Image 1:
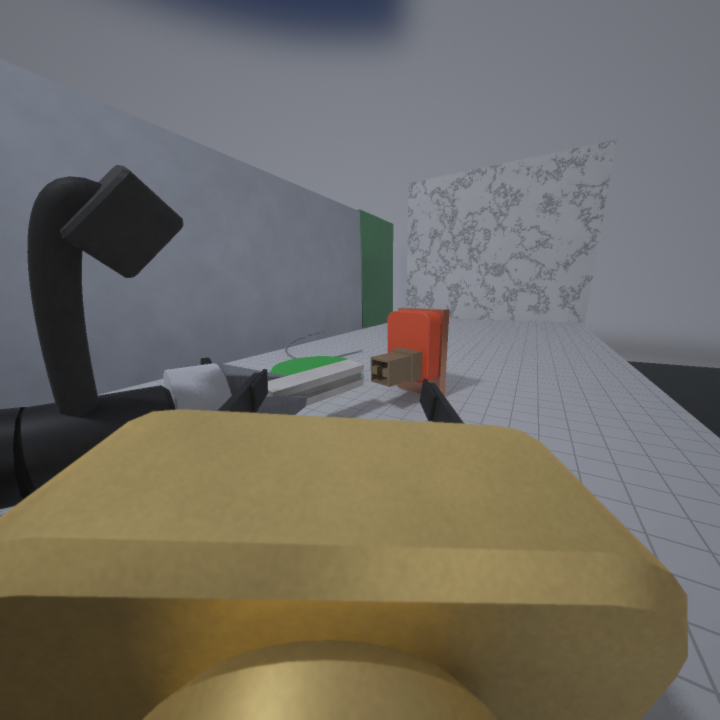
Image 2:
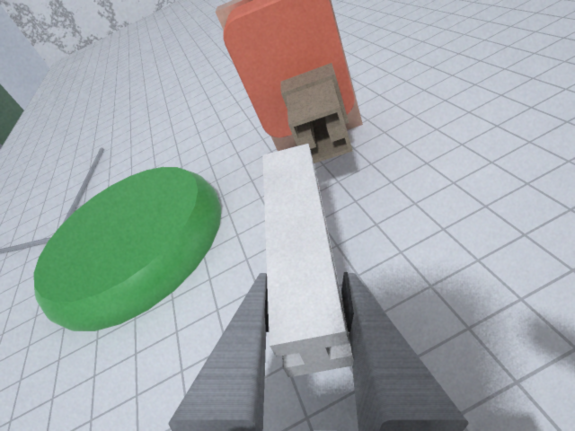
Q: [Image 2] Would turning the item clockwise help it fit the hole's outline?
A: No.
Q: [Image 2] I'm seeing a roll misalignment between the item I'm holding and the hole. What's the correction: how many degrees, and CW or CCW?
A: 6° CCW
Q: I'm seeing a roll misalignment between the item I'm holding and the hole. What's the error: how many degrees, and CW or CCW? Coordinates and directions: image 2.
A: 6° CW
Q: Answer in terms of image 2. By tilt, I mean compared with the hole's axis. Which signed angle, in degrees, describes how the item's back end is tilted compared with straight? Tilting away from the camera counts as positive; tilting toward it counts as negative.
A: +2°
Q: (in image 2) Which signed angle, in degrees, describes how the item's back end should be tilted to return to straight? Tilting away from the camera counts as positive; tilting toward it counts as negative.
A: -2°
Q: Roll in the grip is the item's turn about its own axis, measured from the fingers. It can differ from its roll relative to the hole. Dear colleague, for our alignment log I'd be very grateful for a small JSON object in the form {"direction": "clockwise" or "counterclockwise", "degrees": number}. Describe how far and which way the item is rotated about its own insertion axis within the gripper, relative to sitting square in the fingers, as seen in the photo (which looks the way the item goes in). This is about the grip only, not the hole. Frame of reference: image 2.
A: {"direction": "counterclockwise", "degrees": 14}
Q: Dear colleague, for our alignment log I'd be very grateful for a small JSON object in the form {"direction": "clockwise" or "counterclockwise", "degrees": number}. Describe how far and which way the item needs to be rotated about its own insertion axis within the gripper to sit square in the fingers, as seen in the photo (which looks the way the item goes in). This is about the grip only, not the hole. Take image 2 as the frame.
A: {"direction": "clockwise", "degrees": 14}
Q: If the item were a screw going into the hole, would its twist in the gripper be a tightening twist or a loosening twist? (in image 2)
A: It would be a loosening twist of 14 degrees.
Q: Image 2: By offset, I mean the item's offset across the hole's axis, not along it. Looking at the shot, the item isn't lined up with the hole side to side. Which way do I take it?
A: Right
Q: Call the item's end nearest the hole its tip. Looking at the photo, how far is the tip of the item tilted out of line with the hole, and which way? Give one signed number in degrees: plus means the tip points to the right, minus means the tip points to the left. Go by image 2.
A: -2°
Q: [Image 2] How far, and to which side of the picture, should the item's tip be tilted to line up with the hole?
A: 2° to the right
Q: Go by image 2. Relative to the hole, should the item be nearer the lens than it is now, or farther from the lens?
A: Nearer
